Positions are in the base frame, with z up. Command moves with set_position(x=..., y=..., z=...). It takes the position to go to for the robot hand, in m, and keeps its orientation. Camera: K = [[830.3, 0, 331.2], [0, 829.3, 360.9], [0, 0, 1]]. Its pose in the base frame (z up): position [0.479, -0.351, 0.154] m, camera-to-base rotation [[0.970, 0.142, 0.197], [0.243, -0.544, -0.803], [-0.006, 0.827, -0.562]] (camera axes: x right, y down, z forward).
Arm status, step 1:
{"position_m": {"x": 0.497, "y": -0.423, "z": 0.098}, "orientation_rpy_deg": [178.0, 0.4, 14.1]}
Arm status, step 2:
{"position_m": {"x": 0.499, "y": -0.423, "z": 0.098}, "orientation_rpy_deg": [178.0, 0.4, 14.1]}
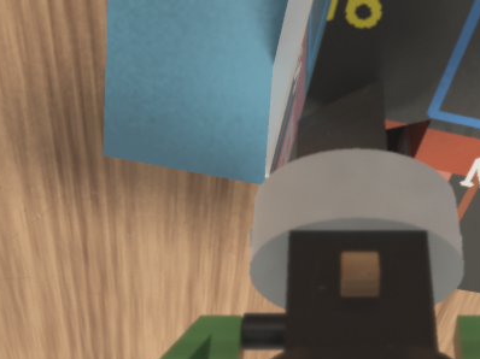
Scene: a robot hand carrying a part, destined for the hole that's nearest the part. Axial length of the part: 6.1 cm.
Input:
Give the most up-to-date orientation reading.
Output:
[178.0, 0.4, 14.1]
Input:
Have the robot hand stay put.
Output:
set_position(x=0.499, y=-0.423, z=0.098)
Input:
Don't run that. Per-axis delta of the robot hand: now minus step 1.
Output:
{"x": 0.002, "y": 0.000, "z": 0.000}
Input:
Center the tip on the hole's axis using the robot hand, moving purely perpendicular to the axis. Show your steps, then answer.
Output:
Now at {"x": 0.499, "y": -0.423, "z": 0.098}
Move by {"x": 0.007, "y": -0.007, "z": 0.000}
x: 0.499 + 0.007 = 0.506
y: -0.423 - 0.007 = -0.430
z: 0.098 + 0.000 = 0.098
Answer: set_position(x=0.506, y=-0.430, z=0.098)
